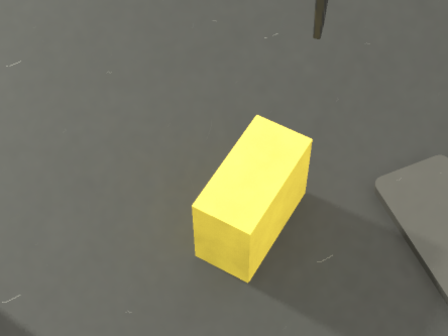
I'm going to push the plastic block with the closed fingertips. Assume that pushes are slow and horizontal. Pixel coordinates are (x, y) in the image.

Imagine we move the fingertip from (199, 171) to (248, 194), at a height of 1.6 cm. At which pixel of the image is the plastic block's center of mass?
(252, 198)

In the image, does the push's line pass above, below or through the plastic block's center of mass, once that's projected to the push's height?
Above it

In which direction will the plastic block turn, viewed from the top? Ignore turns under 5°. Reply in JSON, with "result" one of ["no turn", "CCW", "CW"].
{"result": "CW"}
